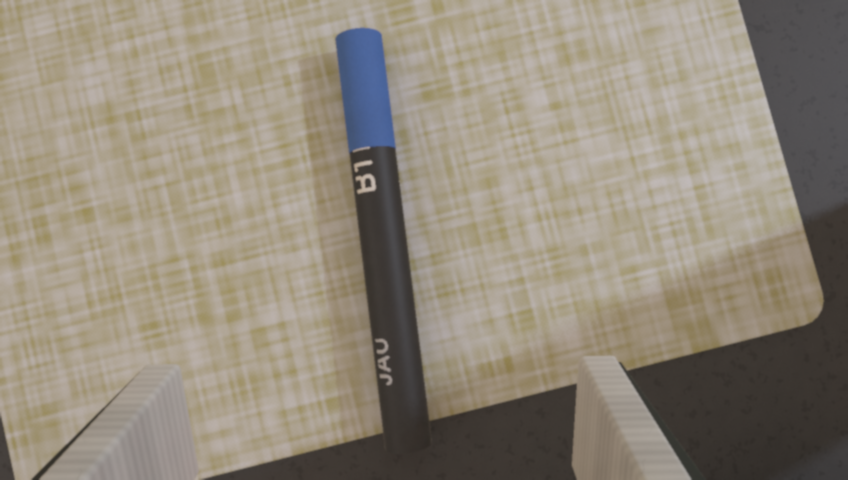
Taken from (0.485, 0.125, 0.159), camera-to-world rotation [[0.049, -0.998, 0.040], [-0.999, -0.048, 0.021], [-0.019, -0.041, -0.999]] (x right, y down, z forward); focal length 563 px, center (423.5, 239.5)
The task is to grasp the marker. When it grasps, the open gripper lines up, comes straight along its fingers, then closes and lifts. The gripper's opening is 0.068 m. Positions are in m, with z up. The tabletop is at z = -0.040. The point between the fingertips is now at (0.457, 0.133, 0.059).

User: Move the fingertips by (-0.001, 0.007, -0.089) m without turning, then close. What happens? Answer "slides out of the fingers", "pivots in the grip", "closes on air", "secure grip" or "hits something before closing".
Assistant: secure grip

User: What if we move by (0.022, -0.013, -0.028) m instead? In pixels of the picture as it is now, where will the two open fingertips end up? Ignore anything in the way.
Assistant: (304, 293) and (604, 286)

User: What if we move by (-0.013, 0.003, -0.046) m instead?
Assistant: (253, 421) and (516, 416)
